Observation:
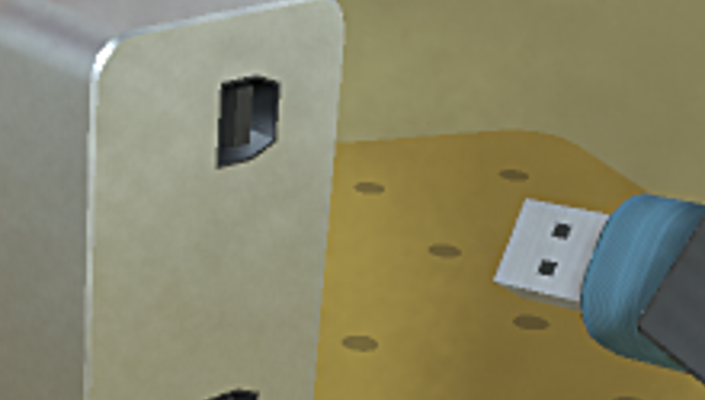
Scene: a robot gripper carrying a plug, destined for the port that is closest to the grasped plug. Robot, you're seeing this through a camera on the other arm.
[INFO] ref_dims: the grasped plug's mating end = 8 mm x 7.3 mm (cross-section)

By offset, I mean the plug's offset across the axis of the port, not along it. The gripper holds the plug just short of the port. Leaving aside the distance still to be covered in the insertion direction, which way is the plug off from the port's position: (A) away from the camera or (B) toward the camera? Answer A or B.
B
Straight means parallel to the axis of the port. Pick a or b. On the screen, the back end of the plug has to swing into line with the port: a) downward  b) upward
a
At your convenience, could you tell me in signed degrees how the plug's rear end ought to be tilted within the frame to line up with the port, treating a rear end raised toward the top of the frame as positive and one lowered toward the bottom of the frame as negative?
-8°
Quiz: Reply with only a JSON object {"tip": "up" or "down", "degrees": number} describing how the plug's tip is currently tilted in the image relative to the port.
{"tip": "down", "degrees": 8}
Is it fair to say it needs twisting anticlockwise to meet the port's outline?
Yes
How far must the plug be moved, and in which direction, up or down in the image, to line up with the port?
1.3 mm up
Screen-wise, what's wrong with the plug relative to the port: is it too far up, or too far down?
It's too far down on the screen.
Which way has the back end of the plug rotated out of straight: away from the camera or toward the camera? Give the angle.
Toward the camera, 7°
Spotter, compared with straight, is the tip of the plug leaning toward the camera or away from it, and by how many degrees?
Away from the camera, 7°
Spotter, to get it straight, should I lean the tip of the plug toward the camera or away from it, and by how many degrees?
Toward the camera, 7°
